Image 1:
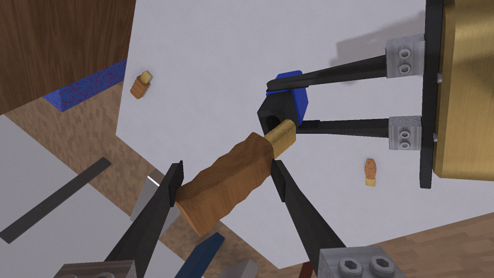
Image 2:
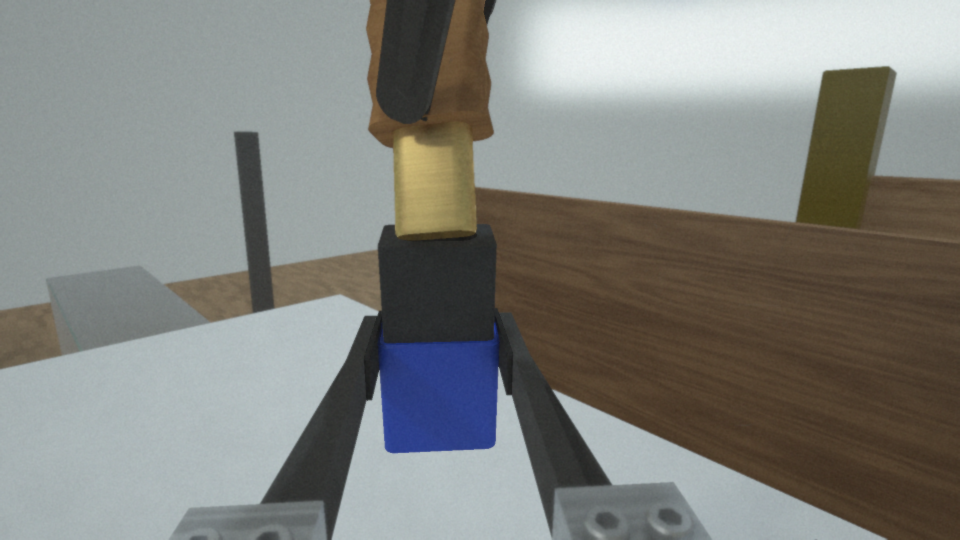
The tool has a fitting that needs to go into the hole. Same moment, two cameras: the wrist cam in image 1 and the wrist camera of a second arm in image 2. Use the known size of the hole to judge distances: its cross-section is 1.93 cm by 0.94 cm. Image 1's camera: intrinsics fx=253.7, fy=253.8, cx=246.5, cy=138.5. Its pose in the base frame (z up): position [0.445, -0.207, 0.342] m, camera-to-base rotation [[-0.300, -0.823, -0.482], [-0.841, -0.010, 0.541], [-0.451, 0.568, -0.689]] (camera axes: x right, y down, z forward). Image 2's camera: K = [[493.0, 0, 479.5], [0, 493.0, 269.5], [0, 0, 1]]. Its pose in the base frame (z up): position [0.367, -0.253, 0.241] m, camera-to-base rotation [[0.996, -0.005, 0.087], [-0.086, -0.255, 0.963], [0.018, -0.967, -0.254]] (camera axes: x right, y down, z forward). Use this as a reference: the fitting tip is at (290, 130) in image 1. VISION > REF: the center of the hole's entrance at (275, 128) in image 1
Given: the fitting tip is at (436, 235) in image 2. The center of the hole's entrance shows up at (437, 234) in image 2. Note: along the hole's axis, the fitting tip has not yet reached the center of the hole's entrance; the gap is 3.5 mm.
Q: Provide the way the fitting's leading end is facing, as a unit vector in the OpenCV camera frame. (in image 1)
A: [0.72, -0.55, 0.42]
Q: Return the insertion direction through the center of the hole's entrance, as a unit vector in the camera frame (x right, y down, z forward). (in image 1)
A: [0.33, -0.57, 0.75]
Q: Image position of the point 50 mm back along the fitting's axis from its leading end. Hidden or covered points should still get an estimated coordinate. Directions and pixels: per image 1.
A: (228, 181)
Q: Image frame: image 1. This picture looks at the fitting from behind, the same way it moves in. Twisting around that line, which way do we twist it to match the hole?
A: Counterclockwise.
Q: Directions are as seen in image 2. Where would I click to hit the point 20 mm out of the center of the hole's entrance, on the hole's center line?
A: (436, 151)
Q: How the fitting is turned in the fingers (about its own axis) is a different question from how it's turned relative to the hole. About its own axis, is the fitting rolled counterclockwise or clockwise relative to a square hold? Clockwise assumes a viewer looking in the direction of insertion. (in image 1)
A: Counterclockwise
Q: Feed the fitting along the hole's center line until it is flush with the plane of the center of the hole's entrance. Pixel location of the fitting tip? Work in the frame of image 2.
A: (436, 250)
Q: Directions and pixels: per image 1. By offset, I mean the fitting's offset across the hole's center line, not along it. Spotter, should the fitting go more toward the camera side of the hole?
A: No
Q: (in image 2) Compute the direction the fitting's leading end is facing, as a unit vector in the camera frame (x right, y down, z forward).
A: [0.05, 0.99, -0.12]
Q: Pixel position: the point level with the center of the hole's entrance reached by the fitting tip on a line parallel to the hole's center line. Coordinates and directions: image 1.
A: (291, 127)
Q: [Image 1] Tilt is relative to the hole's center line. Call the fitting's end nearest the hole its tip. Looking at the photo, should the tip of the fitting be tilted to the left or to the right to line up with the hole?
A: To the left.
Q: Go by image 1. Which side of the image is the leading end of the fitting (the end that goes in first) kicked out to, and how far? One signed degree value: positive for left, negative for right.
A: -24°
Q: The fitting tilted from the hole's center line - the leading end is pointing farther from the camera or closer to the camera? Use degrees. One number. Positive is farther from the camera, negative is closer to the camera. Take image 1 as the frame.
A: -18
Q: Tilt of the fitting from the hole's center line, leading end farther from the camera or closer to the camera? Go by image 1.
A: Closer
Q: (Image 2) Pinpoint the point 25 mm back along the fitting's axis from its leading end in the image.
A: (432, 127)
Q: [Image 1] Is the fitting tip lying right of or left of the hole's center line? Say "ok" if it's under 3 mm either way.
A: Right
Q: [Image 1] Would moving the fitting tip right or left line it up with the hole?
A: Left
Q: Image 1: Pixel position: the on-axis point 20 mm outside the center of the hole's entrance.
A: (266, 147)
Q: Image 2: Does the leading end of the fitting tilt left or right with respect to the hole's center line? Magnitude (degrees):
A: Right, 1°
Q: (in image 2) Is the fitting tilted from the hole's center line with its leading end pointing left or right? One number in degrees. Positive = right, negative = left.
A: 1
